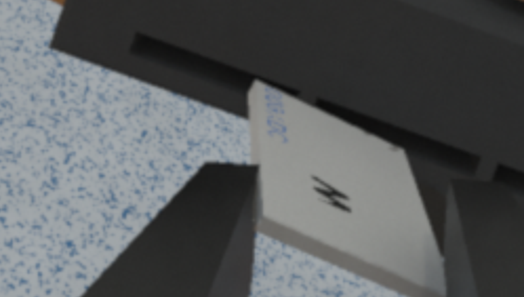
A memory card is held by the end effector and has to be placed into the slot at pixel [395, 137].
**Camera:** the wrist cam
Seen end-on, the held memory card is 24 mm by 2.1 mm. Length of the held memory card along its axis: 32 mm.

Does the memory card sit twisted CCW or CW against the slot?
It sits twisted 10° CW.
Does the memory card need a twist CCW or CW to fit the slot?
It needs a 10° twist CCW.
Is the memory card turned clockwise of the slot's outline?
Yes.
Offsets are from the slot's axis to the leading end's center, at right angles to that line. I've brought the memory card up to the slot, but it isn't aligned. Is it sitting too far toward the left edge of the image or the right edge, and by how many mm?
The left edge, 10 mm
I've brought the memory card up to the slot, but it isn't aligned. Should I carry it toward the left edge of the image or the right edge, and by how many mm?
The right edge, 10 mm
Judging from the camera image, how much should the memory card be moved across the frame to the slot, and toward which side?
10 mm toward the right
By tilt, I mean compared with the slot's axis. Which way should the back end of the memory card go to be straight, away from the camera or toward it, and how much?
Toward the camera, 3 degrees.
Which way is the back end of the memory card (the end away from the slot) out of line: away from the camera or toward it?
Away from the camera
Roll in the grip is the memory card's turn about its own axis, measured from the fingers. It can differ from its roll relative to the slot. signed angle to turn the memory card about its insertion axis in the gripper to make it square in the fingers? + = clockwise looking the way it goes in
-26°
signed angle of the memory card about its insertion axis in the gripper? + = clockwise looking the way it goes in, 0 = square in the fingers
+26°
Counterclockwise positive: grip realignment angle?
+26°
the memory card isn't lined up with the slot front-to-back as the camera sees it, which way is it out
forward, toward the camera
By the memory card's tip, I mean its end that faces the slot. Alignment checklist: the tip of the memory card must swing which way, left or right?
right
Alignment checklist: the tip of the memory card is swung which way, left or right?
left
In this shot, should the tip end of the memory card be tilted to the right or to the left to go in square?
It should be tilted to the right.
